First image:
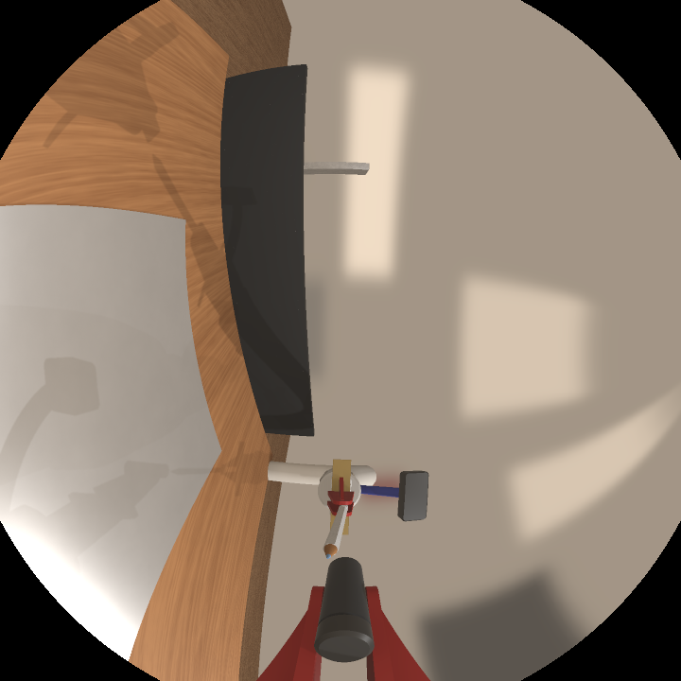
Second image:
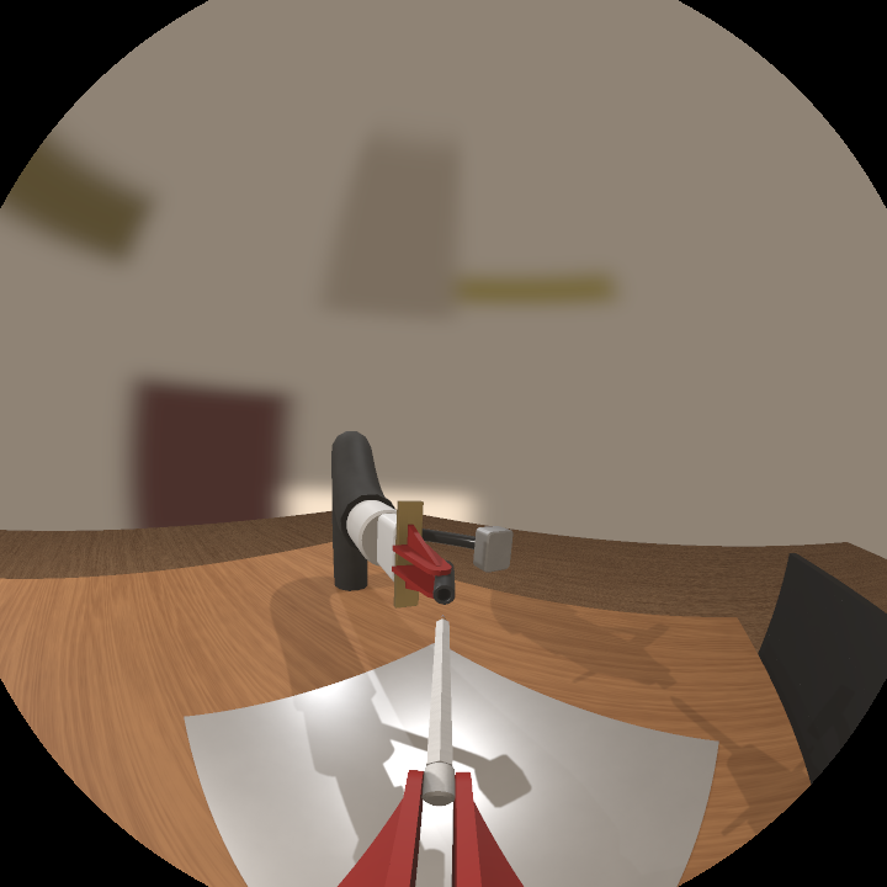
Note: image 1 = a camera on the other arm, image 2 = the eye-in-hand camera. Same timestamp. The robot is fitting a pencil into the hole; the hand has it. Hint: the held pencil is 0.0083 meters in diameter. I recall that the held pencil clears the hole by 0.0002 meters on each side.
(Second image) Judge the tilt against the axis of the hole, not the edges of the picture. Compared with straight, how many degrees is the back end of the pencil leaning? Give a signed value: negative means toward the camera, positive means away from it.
-2.9°
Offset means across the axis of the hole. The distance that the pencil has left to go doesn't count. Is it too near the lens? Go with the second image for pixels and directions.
No
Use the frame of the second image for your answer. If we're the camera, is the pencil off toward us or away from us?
away from us
